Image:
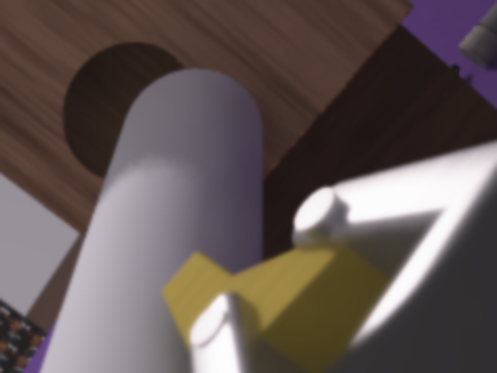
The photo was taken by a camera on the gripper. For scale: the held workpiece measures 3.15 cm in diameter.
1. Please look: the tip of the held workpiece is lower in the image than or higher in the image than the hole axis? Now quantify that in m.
lower, 0.0042 m
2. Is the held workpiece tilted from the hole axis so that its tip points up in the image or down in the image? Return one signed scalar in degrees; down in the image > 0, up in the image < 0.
-11
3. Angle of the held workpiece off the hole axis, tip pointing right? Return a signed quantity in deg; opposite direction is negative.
8
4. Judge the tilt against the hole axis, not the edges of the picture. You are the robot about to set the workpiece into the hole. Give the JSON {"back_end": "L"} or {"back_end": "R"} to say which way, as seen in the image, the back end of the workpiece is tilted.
{"back_end": "L"}
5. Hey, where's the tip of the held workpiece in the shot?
[191, 139]
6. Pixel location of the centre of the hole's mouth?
[129, 114]
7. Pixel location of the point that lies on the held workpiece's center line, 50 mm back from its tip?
[175, 234]
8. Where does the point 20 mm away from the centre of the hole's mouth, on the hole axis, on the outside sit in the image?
[133, 127]
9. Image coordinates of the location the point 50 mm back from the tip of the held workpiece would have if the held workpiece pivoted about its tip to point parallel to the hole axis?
[220, 185]
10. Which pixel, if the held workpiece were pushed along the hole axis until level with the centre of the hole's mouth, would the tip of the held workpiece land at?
[187, 134]
